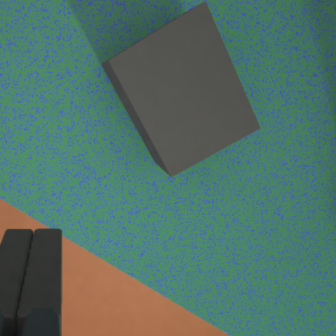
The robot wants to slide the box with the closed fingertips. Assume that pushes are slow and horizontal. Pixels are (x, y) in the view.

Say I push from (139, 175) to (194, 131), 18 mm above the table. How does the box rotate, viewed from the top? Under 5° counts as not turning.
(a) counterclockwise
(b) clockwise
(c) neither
a
